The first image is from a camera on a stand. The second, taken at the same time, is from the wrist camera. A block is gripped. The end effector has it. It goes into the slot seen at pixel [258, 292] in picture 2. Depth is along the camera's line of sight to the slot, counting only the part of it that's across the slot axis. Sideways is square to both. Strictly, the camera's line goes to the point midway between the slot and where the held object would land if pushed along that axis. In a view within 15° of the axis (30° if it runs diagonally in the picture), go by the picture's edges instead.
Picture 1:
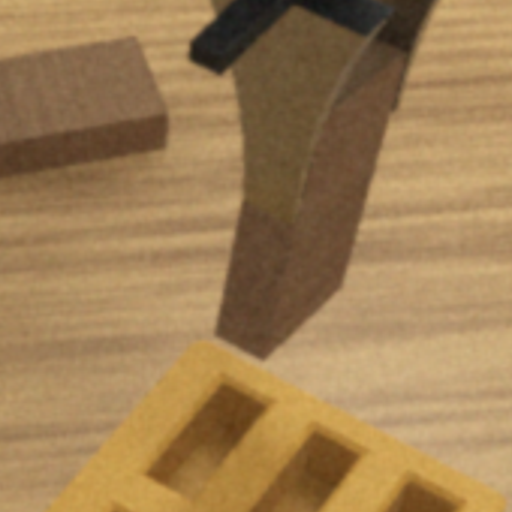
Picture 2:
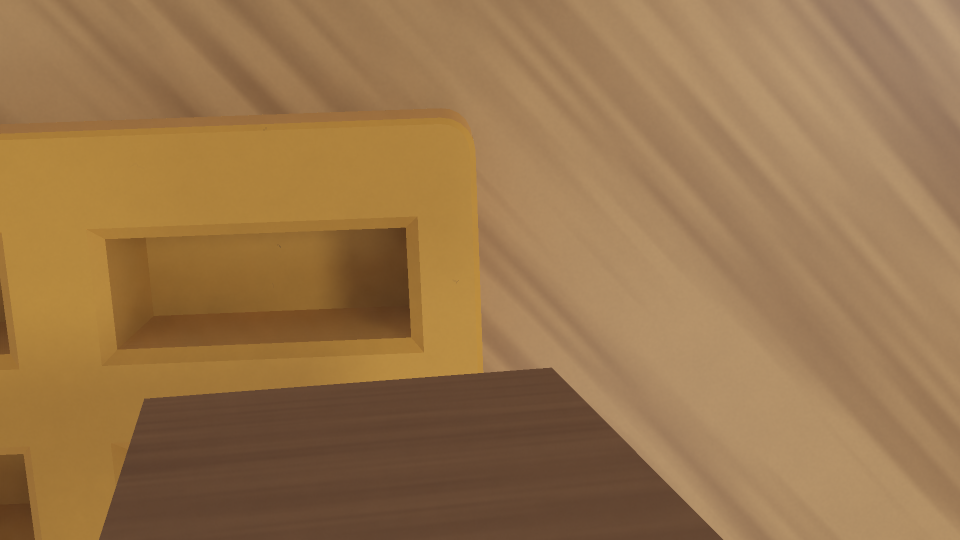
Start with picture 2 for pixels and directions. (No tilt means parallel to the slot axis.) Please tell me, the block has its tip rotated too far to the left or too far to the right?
Too far to the left.
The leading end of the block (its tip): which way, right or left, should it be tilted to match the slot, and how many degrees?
Right, 8.8°
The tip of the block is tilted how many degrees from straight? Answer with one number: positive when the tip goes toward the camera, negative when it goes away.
-5.5°
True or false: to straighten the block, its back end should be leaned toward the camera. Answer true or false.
false
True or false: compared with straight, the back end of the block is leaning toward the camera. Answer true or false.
true
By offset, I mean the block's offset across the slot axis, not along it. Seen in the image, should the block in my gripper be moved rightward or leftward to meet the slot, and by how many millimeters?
Leftward, 21 mm
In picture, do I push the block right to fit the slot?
No
